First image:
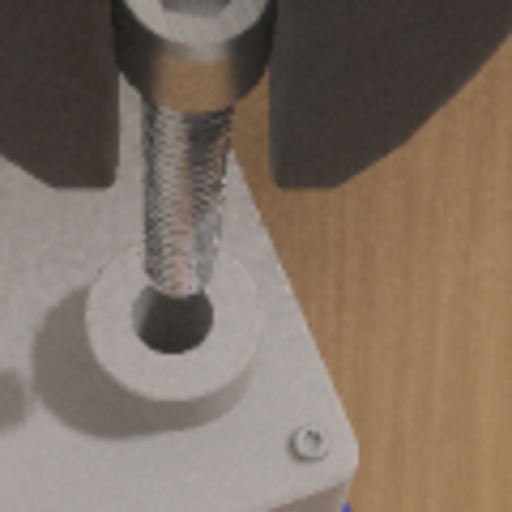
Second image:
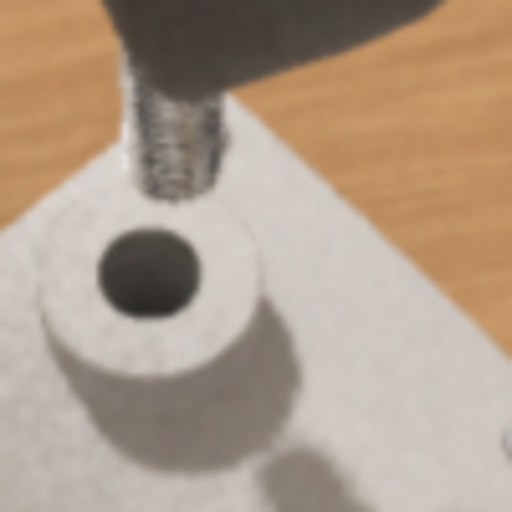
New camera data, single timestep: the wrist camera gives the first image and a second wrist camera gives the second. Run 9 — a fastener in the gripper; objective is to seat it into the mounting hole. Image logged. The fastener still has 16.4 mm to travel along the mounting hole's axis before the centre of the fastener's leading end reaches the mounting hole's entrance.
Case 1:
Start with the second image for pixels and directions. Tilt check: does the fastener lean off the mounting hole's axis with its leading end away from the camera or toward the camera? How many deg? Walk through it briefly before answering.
If it were straight, the fastener would be seen about 29° from end-on
It's seen about 32° from end-on
Its rear end leans 32 - 29 = 3° away from the camera, so its leading end points toward the camera
Final answer: 3° toward
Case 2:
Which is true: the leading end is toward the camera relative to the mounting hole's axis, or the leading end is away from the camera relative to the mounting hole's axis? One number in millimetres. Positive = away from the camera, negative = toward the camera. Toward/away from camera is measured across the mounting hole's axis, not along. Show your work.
The second image: leading end at [174, 167], mounting hole at [149, 273]
The first image: leading end at [177, 262], mounting hole at [172, 316]
Let g be the gap along the axis, d the offset away from the second image's camera, and s the offset to the right in the second image
s ≈ 2.2 mm
In the second image it looks 8.7 mm out along the axis: 0.44 g + 0.9 d - 0.01 s = 8.7
In the first image it looks 5.2 mm out along the axis: 0.46 g - 0.35 d - 0.81 s = 5.2
Solving: g = 16.4 mm, d = 1.7 mm
Final answer: +1.7
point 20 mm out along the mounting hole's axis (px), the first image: [168, 219]
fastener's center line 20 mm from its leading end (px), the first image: [185, 143]
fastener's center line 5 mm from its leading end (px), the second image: [173, 134]
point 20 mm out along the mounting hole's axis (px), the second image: [147, 164]
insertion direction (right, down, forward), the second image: [-0.02, 0.22, 0.97]
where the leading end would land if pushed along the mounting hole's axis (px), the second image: [173, 255]
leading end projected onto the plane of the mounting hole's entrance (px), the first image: [179, 337]
